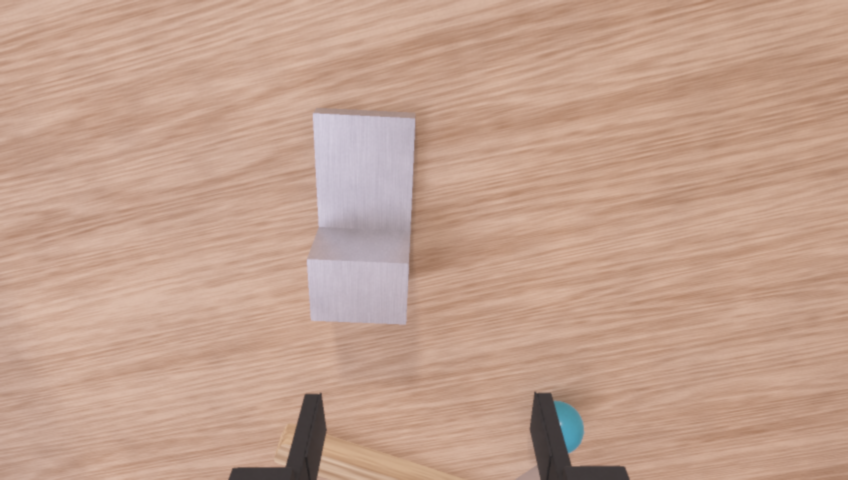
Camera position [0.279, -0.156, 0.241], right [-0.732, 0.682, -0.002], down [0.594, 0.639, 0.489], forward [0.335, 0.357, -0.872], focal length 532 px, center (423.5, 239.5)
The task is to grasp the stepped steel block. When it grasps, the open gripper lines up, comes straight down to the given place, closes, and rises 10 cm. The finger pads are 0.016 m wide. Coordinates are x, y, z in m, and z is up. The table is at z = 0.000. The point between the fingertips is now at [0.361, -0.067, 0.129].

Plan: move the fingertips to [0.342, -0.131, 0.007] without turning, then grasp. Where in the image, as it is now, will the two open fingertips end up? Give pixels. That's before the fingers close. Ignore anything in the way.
[291, 101] and [430, 100]

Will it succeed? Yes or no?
No

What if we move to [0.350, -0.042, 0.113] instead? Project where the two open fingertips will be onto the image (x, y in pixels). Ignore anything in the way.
[411, 396] and [595, 395]

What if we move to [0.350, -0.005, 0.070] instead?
[473, 368] and [616, 368]

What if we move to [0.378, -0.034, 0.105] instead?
[371, 430] and [538, 429]

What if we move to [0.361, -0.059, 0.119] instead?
[349, 401] and [542, 400]

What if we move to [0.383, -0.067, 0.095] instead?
[299, 370] and [467, 369]

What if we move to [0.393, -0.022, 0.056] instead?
[375, 374] and [507, 374]

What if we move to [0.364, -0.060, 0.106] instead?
[344, 375] and [525, 374]
